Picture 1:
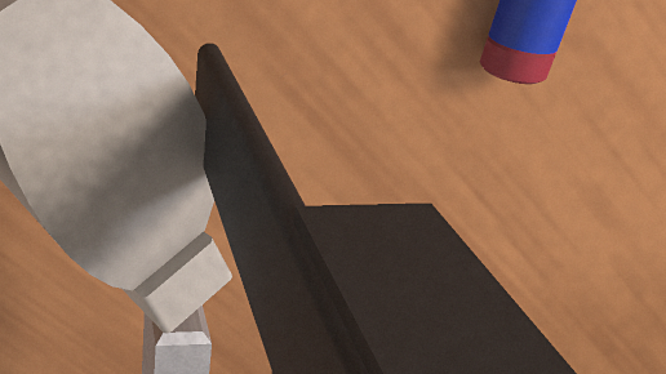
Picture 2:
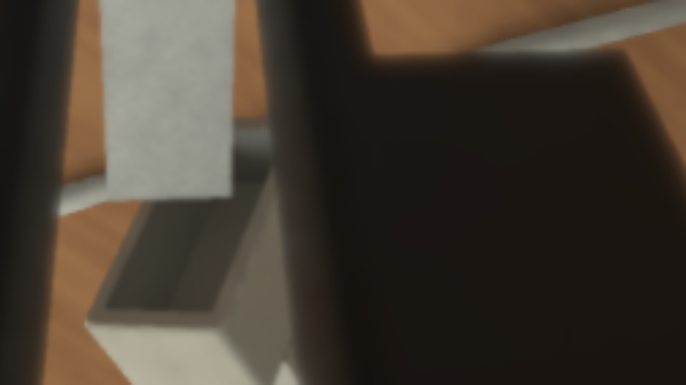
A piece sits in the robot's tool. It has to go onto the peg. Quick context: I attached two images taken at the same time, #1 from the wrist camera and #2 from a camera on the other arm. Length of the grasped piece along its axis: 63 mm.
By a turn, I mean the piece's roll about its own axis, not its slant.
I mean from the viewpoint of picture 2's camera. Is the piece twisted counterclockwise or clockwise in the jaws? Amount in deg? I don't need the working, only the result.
26 degrees clockwise
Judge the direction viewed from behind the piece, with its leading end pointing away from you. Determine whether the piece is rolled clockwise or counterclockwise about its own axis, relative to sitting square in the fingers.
Counterclockwise
